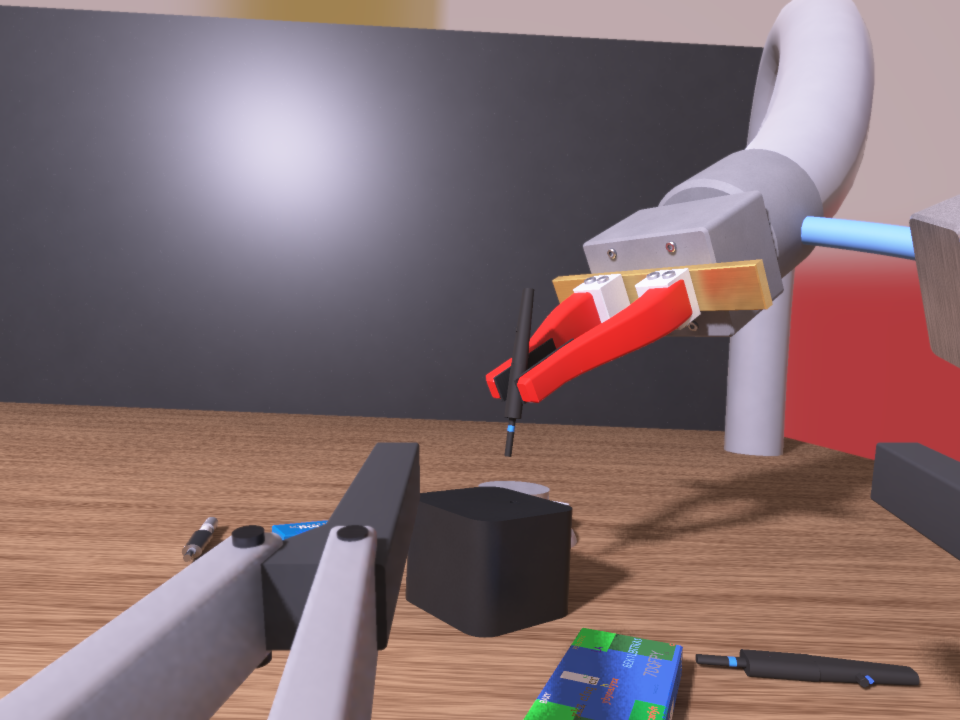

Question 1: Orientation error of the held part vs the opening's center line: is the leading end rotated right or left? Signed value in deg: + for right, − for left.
-5
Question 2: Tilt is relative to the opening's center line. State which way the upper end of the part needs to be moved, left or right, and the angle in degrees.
Left, 5 degrees
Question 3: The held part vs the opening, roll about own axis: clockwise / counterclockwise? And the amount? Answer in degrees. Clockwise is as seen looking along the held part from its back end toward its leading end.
Can't tell exactly from this view: probably between 44° clockwise and 2° clockwise. I'd look again from closer, or from another side.
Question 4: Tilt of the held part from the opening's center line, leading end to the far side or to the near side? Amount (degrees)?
7° to the near side
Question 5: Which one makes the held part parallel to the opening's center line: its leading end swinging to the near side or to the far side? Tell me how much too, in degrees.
7° to the far side
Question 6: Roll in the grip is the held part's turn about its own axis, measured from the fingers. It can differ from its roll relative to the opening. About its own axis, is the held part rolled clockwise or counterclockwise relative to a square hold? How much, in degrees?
Unclear from this view: somewhere between 61° clockwise and 19° clockwise. A closer look or another angle would help.
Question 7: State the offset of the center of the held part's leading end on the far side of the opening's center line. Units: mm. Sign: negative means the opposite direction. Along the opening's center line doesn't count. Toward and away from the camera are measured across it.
-3
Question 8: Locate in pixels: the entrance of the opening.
(515, 502)
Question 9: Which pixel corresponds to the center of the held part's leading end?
(507, 456)
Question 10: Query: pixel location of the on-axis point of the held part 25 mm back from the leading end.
(515, 393)
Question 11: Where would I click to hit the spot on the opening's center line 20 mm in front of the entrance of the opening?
(517, 452)
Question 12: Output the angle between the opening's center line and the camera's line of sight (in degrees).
78
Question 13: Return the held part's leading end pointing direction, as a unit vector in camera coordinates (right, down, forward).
[-0.13, 0.99, -0.10]
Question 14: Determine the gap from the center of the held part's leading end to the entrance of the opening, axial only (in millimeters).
18
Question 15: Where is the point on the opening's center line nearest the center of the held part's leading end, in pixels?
(517, 455)
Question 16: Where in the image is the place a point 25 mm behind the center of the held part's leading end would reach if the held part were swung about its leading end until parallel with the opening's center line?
(510, 392)
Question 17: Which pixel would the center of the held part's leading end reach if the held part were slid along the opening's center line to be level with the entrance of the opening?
(505, 503)
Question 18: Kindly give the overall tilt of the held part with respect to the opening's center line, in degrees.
8
